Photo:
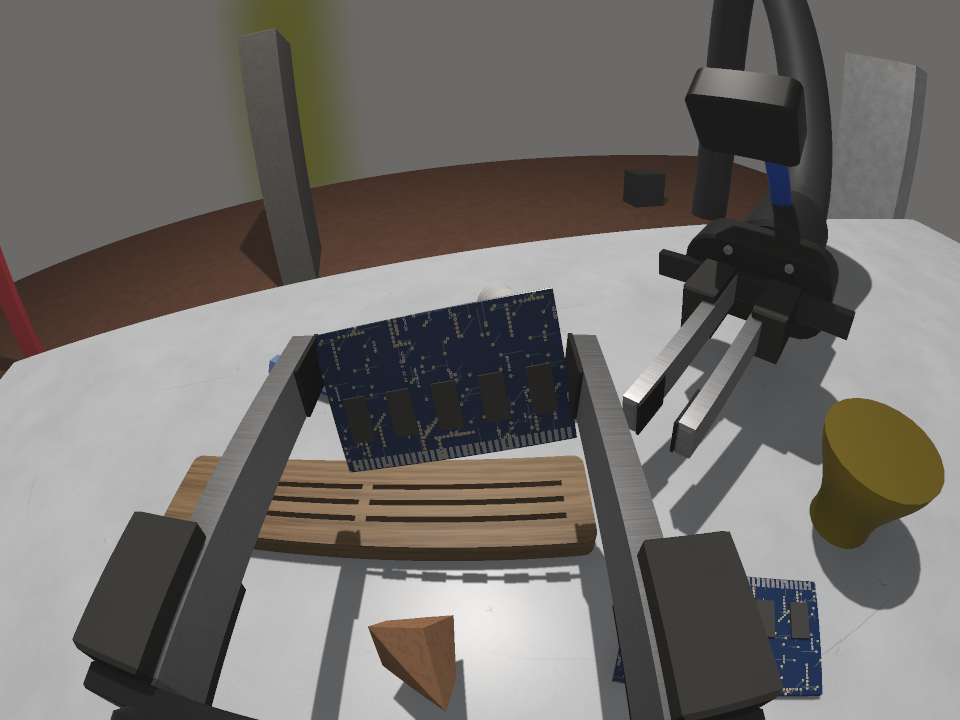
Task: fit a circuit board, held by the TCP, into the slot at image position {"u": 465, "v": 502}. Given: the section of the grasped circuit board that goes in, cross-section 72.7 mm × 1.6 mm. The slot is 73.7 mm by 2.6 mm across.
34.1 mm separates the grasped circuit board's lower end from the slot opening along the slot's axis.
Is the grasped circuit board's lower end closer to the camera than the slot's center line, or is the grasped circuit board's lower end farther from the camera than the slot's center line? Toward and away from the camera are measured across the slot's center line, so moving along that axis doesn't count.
closer
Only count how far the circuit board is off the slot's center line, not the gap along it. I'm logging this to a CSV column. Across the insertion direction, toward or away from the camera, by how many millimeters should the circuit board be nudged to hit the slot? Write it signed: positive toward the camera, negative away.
-9
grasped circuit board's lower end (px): [458, 457]
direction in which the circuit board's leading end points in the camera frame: [0.19, 0.96, 0.19]
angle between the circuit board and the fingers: 113 degrees
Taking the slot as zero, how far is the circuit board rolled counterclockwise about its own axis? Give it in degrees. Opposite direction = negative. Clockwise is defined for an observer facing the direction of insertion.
0
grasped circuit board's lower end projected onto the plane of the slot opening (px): [467, 521]
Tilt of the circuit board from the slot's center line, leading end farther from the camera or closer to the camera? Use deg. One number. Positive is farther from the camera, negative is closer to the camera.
-24
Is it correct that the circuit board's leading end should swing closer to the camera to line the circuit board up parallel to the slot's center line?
no
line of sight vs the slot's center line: 38 degrees
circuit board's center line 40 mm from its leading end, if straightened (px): [445, 347]
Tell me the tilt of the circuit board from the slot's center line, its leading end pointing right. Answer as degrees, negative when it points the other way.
6
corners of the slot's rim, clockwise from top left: [371, 499], [562, 495], [563, 501], [370, 504]
